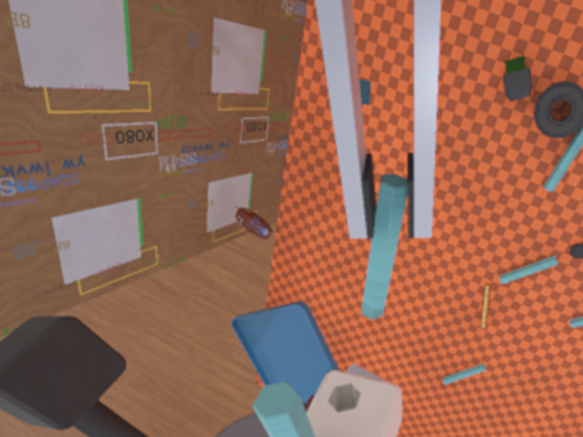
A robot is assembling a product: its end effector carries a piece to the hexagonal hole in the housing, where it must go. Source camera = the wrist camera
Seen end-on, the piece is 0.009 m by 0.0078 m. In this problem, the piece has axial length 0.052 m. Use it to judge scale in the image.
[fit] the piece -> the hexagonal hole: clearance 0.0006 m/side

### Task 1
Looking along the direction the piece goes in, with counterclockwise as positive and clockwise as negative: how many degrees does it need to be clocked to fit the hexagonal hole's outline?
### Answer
-15°

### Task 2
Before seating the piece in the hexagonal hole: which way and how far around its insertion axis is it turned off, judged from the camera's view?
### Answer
counterclockwise 15°

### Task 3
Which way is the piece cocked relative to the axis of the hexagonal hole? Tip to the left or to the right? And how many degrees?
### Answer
left, 11°

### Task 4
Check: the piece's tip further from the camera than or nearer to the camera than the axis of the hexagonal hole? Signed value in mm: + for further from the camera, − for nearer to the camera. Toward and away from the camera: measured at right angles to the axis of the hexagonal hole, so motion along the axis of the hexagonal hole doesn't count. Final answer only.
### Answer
31.7

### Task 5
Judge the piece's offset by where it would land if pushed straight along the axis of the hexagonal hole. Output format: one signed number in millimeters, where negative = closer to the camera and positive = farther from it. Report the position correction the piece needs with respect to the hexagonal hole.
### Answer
-31.7

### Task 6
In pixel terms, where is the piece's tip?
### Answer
[372, 311]

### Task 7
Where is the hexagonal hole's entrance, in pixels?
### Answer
[344, 397]

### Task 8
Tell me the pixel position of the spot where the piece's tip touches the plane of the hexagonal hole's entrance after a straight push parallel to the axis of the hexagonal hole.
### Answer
[372, 316]

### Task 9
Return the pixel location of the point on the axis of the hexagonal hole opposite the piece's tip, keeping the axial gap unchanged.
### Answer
[343, 393]
